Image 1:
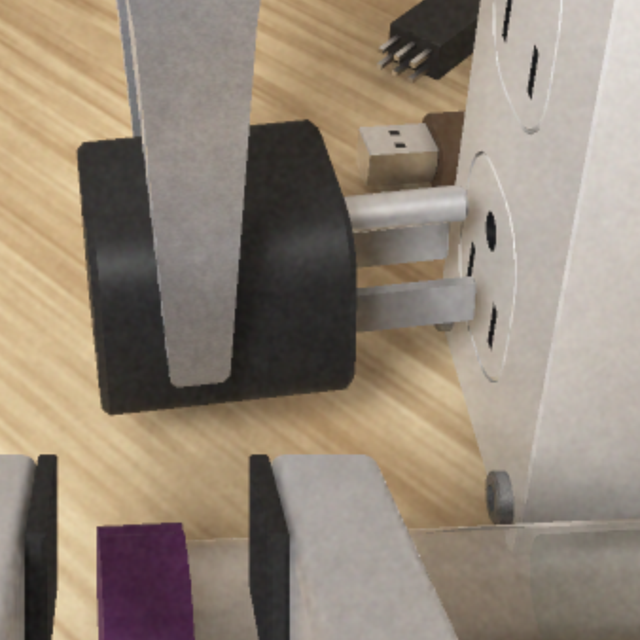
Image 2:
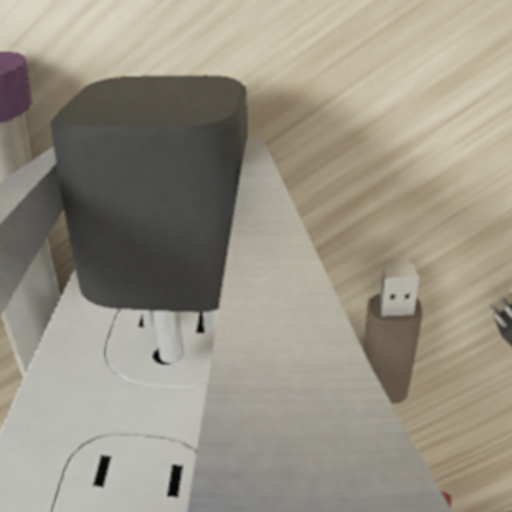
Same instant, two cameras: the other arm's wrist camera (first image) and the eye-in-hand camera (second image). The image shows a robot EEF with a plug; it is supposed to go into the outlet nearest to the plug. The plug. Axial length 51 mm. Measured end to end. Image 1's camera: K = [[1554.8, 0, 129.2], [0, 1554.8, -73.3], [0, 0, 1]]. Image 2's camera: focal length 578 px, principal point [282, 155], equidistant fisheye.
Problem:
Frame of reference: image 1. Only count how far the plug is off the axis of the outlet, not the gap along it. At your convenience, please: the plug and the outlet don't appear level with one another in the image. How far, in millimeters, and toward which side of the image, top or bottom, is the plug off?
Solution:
Toward the top, 4 mm

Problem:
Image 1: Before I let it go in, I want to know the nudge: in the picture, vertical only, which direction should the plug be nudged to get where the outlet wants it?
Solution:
Down

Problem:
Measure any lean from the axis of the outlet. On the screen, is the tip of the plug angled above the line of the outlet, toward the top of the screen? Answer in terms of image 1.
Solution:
Yes
